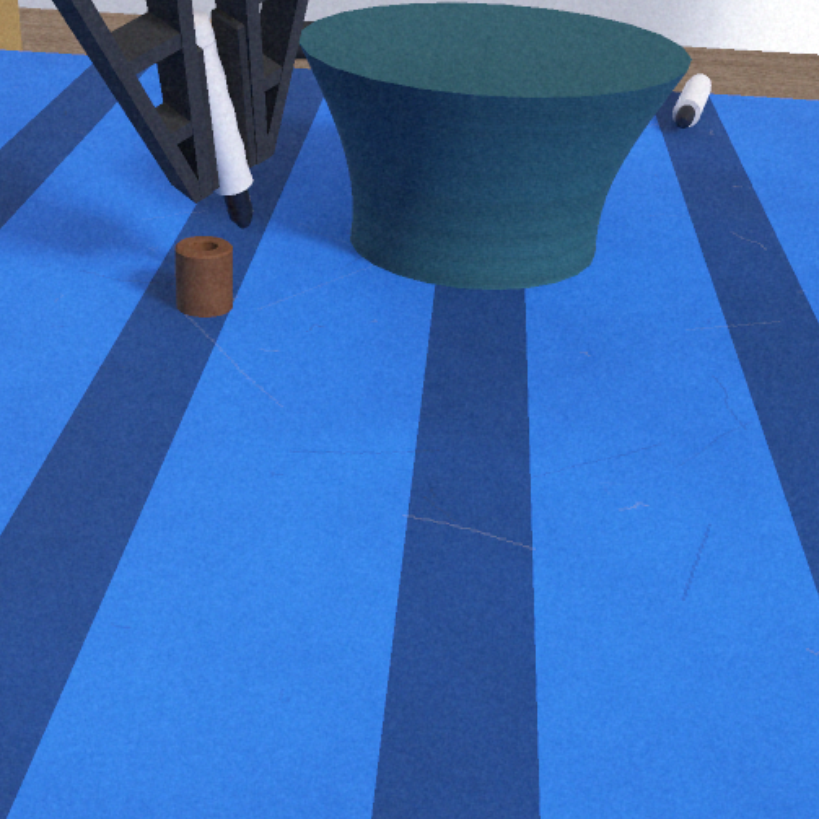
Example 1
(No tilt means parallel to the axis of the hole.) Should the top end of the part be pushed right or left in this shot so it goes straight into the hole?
Right.
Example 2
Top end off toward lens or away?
toward
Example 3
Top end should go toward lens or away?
away
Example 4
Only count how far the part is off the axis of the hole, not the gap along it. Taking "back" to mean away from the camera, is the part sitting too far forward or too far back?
too far back
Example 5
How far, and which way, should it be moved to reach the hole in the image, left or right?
7.0 mm left
